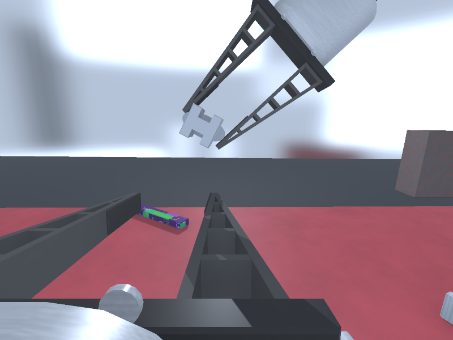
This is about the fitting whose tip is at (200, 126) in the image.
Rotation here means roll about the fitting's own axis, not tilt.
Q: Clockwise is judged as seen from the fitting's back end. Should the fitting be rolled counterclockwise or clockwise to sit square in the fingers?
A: counterclockwise

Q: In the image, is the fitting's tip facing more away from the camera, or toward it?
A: toward

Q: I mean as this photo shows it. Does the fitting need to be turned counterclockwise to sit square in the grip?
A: no

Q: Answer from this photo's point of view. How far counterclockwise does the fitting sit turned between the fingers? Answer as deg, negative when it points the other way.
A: 20

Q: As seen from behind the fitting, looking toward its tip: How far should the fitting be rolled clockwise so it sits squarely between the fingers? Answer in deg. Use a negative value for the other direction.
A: -20
